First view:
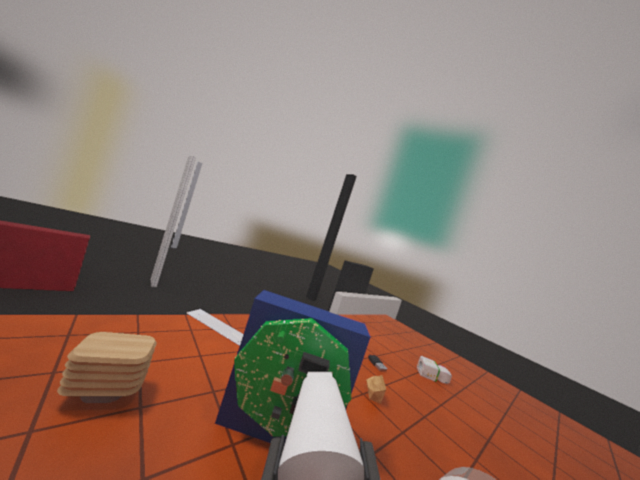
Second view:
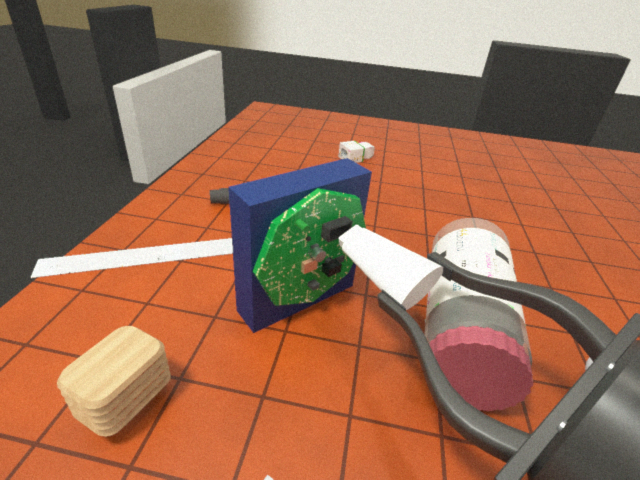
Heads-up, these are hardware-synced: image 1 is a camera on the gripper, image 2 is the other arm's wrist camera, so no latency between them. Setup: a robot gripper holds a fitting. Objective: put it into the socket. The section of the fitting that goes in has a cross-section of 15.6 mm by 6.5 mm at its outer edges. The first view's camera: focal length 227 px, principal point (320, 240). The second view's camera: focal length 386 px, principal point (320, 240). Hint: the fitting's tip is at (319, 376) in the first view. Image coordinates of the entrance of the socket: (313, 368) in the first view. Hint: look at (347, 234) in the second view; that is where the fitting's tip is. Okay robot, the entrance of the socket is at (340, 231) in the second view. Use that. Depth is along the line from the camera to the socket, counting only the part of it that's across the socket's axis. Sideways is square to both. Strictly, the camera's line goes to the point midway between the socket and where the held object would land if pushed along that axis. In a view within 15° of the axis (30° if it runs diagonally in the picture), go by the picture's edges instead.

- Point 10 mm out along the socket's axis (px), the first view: (312, 377)
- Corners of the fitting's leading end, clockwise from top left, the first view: (308, 372), (330, 372), (330, 381), (308, 381)
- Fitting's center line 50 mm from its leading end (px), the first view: (321, 452)
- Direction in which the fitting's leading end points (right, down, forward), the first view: [-0.01, -0.06, 1.00]
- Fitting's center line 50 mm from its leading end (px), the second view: (409, 279)
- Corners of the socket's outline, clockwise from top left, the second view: (330, 230), (351, 223), (349, 232), (329, 240)
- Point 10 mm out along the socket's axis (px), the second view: (350, 239)
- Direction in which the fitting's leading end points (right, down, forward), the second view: [-0.64, -0.50, 0.58]
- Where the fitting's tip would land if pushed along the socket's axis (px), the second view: (346, 233)
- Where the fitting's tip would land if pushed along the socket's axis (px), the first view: (319, 375)

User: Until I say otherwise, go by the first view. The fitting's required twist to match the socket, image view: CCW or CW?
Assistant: CW

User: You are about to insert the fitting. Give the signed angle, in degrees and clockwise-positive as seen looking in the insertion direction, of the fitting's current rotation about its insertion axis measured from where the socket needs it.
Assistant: -17°

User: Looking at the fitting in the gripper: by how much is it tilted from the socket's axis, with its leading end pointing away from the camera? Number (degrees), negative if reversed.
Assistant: -2

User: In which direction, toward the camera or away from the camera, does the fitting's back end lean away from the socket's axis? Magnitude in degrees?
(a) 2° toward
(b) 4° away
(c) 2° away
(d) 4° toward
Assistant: c

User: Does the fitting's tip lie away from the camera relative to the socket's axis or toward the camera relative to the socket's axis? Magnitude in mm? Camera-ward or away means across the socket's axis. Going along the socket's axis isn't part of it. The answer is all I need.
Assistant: Away, 4.3 mm

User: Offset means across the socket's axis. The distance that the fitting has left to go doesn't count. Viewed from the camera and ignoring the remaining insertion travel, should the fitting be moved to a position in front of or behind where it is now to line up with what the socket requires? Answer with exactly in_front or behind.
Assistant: in_front

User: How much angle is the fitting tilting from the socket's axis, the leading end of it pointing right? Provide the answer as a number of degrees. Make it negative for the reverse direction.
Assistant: -3

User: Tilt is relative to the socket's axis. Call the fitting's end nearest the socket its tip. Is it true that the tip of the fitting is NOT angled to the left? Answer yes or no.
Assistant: no
